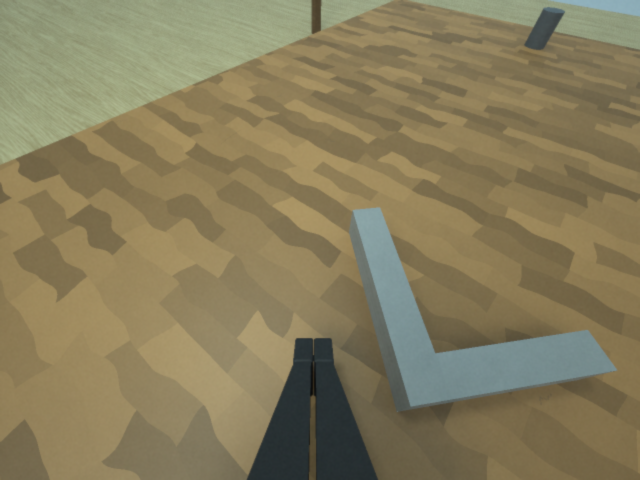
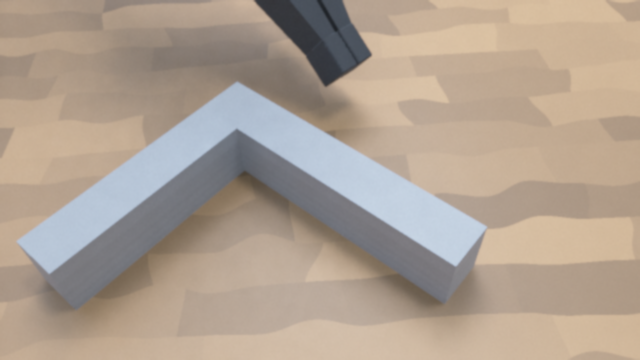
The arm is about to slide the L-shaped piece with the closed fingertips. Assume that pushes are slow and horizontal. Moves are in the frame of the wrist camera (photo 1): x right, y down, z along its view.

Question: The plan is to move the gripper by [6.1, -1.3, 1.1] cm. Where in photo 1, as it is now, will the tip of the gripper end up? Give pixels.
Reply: [438, 319]

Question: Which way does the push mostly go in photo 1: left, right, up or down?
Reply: right

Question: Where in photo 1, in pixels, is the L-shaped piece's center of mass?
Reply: [433, 321]

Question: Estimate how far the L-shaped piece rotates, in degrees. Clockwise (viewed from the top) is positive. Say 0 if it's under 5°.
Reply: 0
